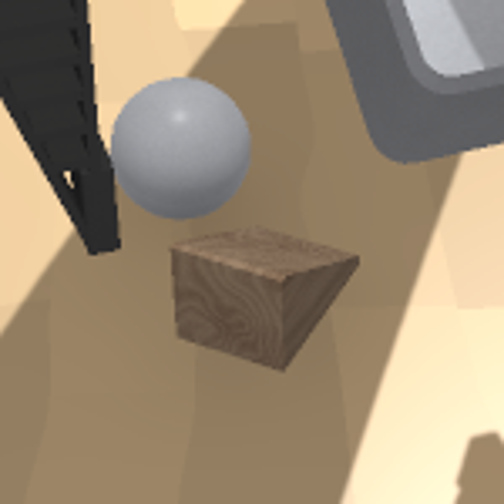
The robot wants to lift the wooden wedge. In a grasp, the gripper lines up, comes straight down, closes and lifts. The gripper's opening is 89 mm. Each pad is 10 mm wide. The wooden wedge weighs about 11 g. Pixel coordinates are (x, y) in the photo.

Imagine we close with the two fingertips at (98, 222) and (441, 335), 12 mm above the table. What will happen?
It's held firmly, and lifts cleanly.
